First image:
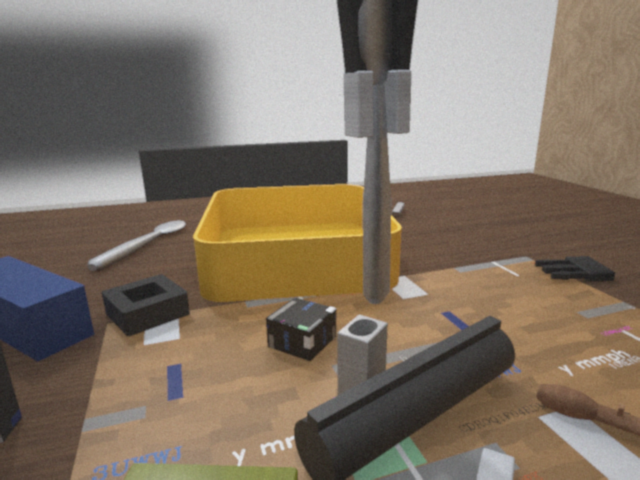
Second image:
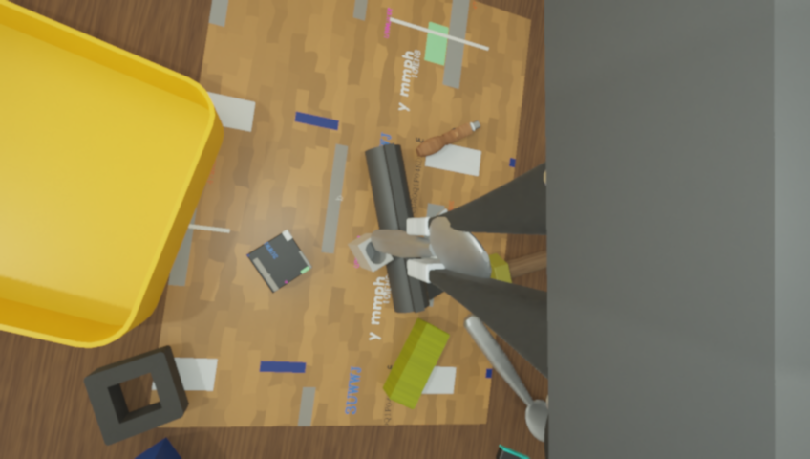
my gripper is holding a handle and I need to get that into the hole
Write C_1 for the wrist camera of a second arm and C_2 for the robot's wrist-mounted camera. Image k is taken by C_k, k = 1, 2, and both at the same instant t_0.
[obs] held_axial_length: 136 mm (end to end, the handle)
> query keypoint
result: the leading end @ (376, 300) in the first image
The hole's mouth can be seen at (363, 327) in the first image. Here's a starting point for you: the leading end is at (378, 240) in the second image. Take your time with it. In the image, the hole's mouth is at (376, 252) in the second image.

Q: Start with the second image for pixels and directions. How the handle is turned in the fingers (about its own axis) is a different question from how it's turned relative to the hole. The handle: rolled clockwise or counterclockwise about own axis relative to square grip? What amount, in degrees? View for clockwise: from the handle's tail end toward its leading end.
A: 26 degrees counterclockwise
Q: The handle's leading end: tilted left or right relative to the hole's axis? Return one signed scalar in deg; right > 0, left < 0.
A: 0
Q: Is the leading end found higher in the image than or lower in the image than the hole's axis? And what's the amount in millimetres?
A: 7.9 mm higher
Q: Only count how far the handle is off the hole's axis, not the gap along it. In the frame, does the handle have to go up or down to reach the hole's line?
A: It has to go down in the frame.
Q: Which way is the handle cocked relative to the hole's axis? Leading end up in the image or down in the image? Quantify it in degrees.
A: 1 degree up
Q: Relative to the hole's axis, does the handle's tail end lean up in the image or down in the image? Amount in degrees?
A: 1 degree down
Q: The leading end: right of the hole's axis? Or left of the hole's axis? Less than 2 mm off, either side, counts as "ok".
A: ok
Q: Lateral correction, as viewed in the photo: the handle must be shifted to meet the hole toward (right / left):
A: Right
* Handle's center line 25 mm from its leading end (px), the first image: (376, 250)
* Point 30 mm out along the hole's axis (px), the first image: (364, 267)
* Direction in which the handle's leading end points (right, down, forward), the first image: [0.04, 0.94, 0.34]
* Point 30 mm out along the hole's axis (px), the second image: (388, 254)
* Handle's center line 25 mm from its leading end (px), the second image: (389, 242)
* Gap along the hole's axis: 11.7 mm
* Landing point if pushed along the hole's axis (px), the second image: (374, 240)
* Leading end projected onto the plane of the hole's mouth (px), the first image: (376, 322)
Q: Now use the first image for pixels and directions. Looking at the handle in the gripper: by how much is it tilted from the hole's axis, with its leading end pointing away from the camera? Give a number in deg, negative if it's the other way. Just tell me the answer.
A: 0
